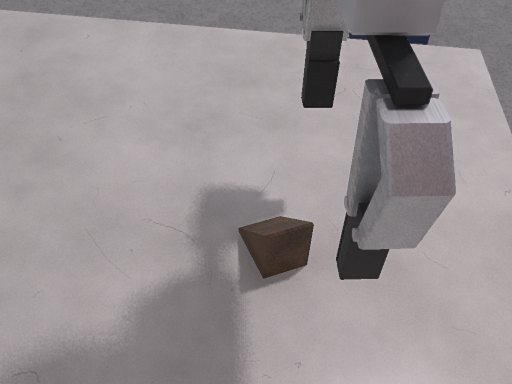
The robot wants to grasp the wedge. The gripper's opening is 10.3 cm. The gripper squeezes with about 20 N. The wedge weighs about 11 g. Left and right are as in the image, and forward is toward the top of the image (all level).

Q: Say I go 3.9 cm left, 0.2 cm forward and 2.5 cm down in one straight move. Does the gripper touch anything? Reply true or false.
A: false
